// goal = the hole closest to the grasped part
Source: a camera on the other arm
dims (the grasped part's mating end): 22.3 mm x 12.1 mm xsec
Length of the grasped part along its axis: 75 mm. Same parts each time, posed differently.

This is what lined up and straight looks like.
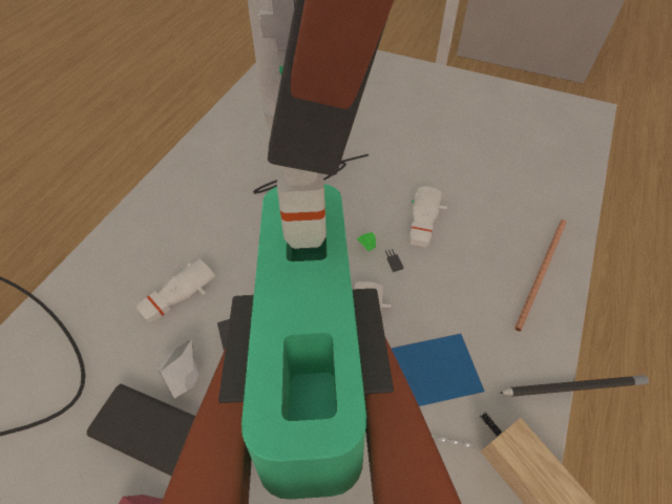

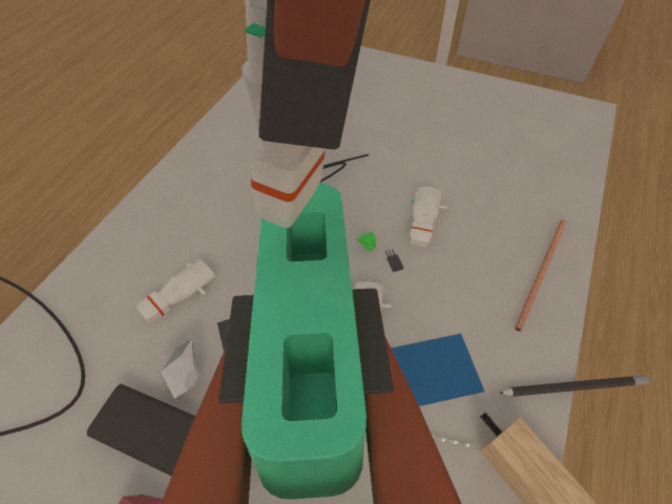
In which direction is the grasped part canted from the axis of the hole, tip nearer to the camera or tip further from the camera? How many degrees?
7° further

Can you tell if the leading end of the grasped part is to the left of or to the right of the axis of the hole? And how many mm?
5 mm left

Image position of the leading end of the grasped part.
(287, 204)

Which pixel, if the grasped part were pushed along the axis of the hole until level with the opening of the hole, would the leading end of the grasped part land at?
(291, 238)

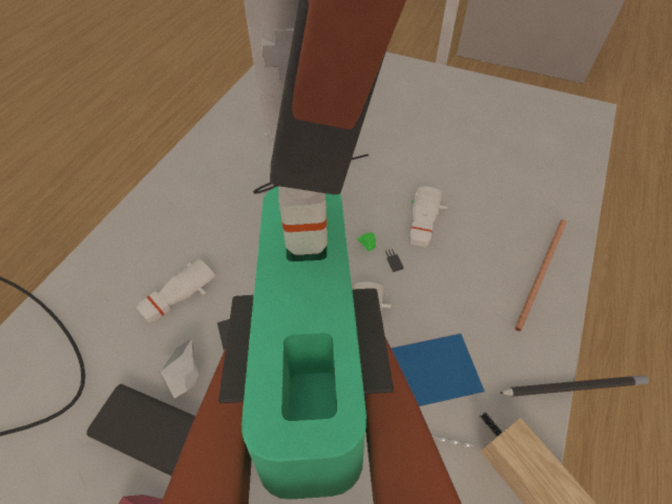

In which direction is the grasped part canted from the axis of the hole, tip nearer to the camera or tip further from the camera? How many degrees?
5° further

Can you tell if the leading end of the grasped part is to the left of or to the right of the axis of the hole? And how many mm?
0 mm

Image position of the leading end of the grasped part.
(306, 233)

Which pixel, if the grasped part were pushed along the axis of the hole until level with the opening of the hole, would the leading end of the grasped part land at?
(306, 235)

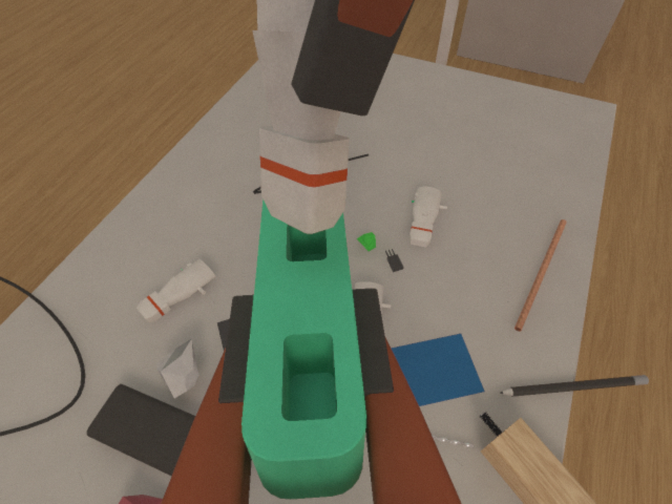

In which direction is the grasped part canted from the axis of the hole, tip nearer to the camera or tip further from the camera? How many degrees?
18° nearer

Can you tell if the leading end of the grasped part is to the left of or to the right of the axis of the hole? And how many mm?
1 mm left

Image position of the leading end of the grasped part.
(301, 220)

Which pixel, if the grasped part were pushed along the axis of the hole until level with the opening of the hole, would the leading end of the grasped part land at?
(305, 265)

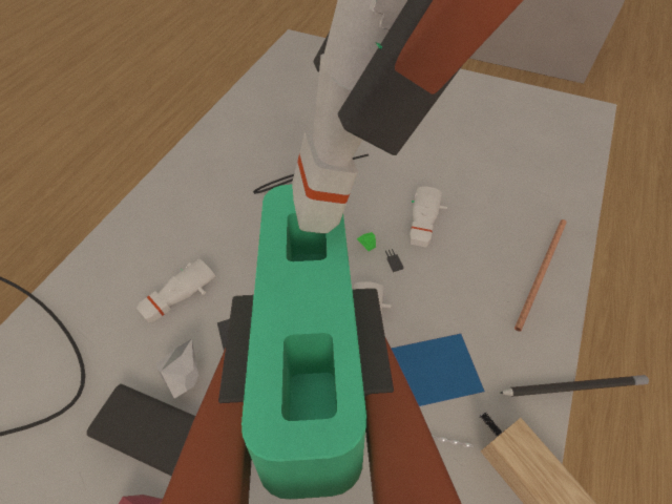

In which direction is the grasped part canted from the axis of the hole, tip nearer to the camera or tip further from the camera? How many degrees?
5° nearer

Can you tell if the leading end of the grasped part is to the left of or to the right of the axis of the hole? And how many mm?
2 mm right

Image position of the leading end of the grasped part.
(310, 215)

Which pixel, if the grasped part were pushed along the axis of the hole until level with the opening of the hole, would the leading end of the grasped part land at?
(311, 227)

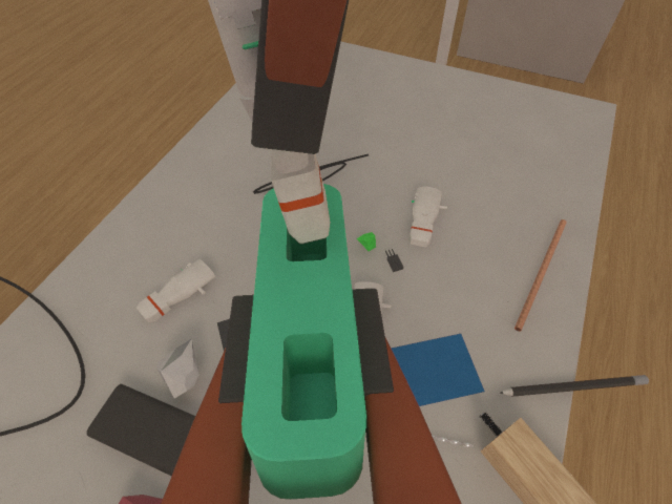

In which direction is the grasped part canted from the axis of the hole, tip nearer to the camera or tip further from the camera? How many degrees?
9° nearer

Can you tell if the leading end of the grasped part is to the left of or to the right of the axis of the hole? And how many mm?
2 mm right

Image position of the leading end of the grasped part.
(312, 224)

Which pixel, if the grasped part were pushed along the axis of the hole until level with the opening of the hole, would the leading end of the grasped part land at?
(312, 234)
